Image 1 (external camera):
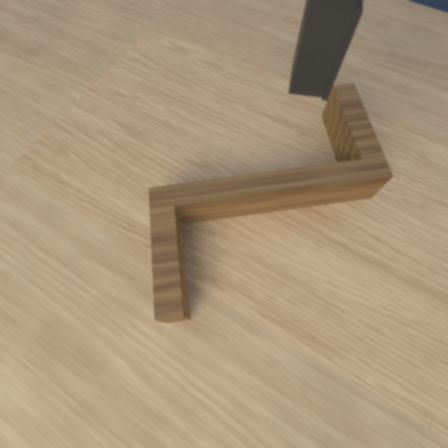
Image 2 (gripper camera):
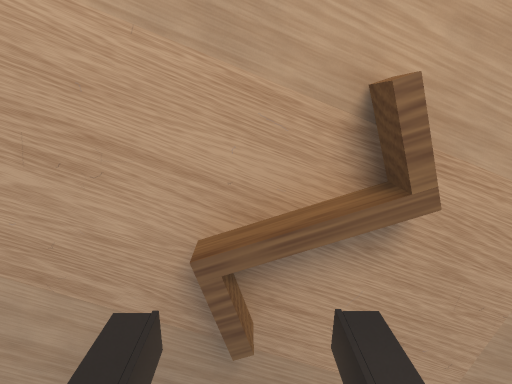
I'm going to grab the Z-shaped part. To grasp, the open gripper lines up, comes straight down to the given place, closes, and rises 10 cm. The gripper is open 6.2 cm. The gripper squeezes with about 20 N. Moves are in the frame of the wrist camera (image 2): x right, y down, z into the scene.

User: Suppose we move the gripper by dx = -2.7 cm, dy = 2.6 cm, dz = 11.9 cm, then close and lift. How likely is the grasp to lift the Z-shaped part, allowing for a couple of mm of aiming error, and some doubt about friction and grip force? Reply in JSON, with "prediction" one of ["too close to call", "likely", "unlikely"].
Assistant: {"prediction": "likely"}

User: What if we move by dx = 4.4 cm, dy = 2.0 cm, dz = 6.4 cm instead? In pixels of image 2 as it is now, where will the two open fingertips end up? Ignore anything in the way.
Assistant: (273, 311) and (378, 310)

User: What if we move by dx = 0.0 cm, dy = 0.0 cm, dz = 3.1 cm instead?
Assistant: (183, 298) and (315, 297)

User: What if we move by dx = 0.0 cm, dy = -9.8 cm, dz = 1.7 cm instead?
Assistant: (174, 77) and (321, 79)
